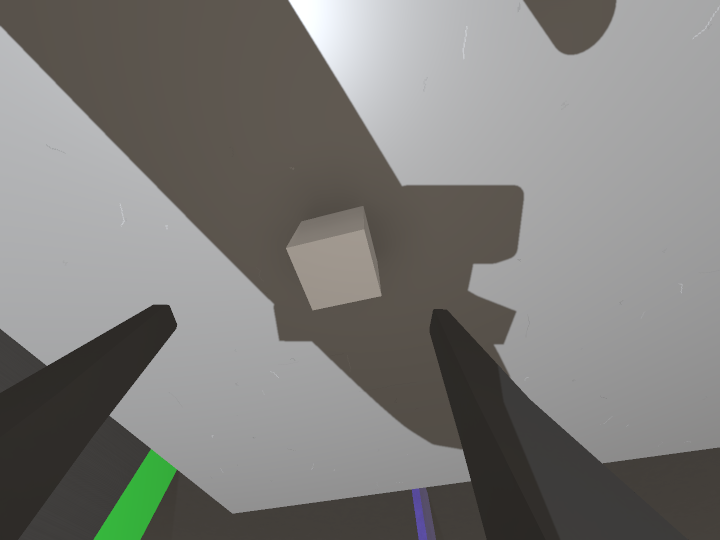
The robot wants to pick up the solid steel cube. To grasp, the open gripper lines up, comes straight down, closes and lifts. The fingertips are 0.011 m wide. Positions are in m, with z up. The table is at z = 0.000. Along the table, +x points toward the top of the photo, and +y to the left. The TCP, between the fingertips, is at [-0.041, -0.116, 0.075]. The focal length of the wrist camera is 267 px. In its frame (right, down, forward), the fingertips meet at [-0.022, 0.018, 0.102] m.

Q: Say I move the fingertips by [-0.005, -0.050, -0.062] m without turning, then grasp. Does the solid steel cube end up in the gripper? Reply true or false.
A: false

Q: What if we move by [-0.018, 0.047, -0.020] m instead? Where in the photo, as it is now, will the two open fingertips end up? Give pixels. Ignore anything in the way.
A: [113, 316] and [318, 320]

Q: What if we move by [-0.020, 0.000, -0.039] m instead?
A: [229, 298] and [409, 301]

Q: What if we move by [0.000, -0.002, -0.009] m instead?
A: [191, 301] and [430, 305]

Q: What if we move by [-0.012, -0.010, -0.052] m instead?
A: [254, 273] and [425, 276]
